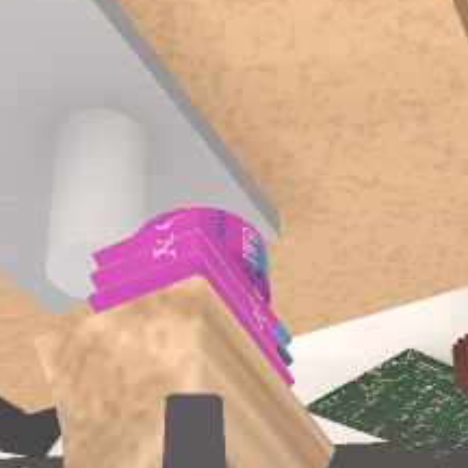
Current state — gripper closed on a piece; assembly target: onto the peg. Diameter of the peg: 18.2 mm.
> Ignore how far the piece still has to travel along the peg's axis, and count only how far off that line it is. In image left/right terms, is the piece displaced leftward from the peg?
No
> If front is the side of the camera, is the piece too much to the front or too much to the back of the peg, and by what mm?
Too much to the front, 14.9 mm.
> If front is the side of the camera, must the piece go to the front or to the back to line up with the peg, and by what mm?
To the back, 14.9 mm.
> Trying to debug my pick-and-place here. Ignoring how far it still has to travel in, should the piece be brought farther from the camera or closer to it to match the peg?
Farther
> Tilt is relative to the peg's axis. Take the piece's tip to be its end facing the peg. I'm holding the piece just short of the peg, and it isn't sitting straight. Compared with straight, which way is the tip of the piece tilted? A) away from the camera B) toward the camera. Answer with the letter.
A
